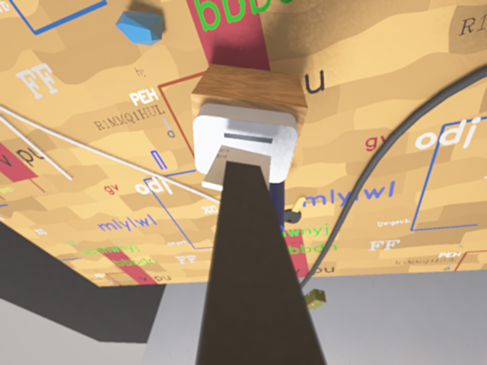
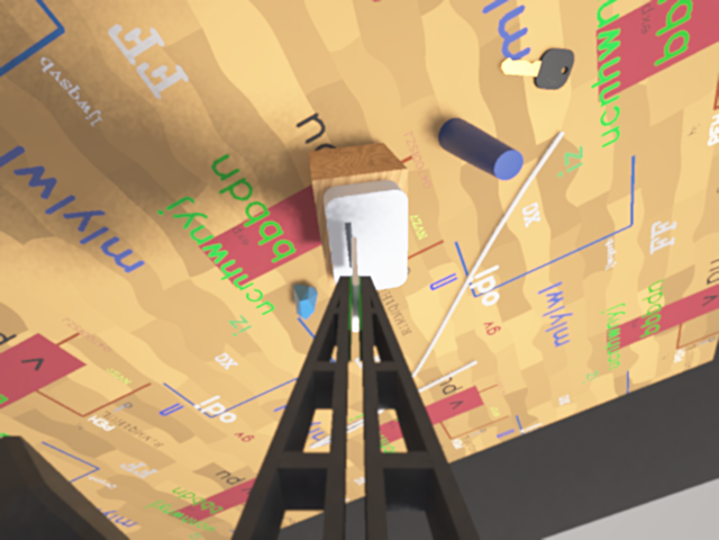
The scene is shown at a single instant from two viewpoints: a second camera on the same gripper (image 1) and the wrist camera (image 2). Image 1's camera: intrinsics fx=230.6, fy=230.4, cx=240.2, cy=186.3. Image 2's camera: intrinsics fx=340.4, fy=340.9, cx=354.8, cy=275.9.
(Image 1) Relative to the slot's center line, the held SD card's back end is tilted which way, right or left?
Left
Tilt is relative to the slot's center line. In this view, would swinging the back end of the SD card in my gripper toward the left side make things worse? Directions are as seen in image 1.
Yes
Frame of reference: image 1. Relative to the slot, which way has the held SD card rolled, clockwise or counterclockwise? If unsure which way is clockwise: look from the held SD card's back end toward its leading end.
Clockwise
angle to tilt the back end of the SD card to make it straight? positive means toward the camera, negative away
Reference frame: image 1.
-8°
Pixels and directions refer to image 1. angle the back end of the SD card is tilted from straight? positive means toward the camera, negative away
+8°
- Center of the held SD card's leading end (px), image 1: (245, 151)
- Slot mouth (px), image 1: (248, 138)
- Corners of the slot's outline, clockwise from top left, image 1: (223, 132), (273, 138), (271, 143), (223, 137)
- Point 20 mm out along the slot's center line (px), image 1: (244, 161)
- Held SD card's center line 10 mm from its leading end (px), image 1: (243, 162)
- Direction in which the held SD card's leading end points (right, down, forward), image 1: [0.14, -0.57, 0.81]
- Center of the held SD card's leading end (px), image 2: (354, 259)
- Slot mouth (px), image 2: (350, 246)
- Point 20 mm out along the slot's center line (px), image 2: (356, 268)
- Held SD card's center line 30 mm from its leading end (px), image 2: (355, 305)
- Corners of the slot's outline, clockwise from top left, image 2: (344, 222), (351, 221), (355, 267), (349, 268)
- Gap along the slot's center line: 12 mm
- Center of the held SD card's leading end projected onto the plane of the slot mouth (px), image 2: (350, 246)
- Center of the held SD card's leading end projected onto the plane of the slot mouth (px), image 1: (247, 138)
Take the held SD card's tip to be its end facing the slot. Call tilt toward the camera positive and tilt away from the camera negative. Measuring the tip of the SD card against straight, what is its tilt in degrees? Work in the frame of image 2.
+2°
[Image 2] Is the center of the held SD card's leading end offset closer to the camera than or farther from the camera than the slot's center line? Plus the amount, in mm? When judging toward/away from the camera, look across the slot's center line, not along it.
0 mm
